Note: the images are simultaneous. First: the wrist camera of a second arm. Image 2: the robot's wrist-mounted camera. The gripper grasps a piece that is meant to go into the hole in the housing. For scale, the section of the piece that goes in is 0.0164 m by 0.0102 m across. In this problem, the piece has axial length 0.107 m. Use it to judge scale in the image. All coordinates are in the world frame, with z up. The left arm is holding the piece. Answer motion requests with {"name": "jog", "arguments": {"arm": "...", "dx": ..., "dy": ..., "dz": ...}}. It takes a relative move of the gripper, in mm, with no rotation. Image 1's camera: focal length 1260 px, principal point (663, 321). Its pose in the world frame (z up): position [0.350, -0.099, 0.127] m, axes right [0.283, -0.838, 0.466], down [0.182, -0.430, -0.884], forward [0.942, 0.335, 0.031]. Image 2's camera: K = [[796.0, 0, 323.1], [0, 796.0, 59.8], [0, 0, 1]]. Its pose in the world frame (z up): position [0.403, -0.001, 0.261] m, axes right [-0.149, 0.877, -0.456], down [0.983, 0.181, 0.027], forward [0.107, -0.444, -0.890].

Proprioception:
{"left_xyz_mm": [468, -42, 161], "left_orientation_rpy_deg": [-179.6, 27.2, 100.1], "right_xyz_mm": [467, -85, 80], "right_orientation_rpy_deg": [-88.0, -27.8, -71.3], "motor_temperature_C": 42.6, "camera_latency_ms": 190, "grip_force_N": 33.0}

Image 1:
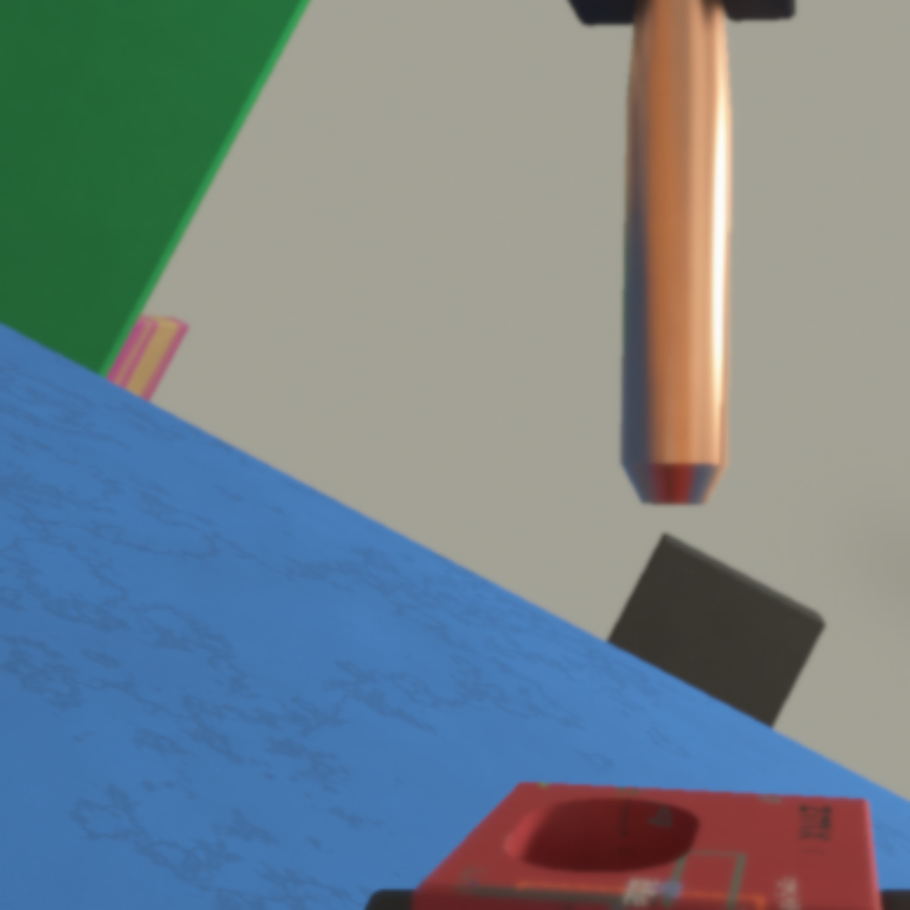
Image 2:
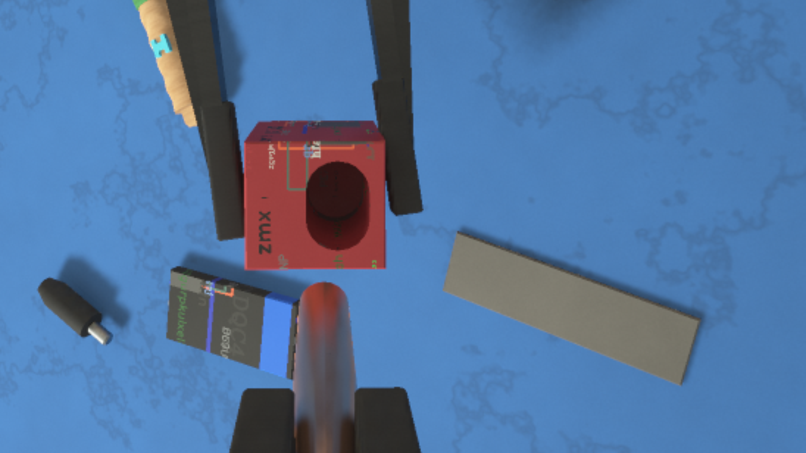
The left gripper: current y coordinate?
-42 mm
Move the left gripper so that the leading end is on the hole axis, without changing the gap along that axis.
{"name": "jog", "arguments": {"arm": "left", "dx": -17, "dy": 0, "dz": -2}}
